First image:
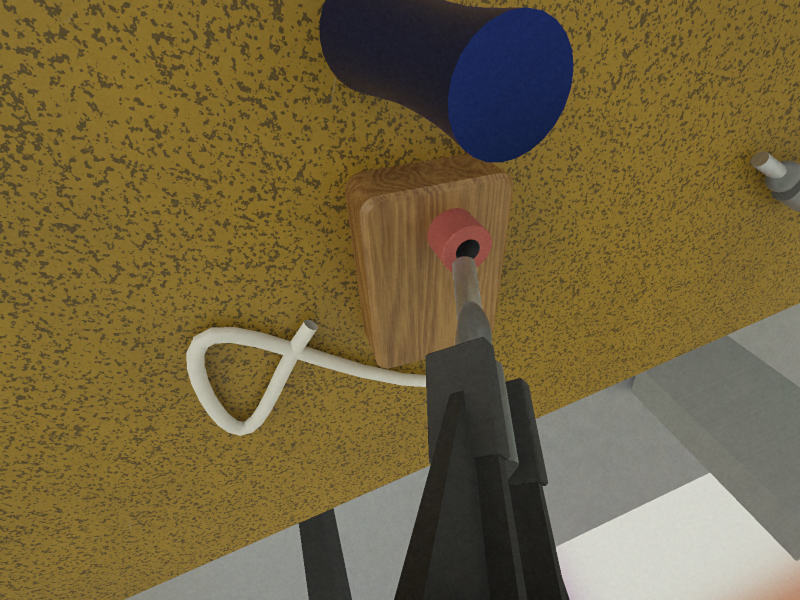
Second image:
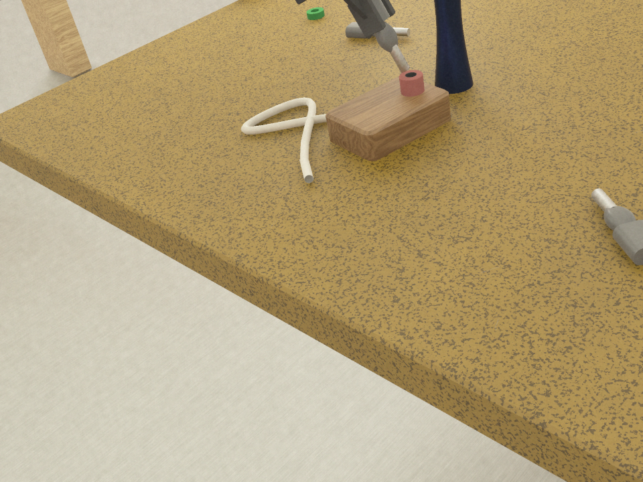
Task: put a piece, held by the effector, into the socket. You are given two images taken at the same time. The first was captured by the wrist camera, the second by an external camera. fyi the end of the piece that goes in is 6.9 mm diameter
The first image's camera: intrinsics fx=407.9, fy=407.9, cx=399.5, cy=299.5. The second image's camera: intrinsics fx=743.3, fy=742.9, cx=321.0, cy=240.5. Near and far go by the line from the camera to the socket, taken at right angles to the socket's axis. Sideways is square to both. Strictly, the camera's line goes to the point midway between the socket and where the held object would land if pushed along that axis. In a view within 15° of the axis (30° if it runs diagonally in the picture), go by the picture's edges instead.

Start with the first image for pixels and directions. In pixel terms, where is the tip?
(463, 264)

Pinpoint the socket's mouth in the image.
(467, 251)

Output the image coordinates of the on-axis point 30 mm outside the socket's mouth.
(521, 312)

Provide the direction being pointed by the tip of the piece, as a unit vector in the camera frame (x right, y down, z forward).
[0.01, -0.79, 0.61]

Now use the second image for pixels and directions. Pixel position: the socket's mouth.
(410, 74)

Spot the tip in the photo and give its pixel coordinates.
(405, 70)

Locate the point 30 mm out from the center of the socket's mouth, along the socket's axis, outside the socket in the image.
(406, 32)

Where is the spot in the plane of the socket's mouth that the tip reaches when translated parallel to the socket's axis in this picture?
(406, 74)

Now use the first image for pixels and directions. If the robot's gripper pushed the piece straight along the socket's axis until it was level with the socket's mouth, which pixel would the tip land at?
(458, 257)

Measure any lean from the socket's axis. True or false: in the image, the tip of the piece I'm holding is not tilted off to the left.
True

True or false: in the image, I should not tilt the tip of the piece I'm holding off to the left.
False
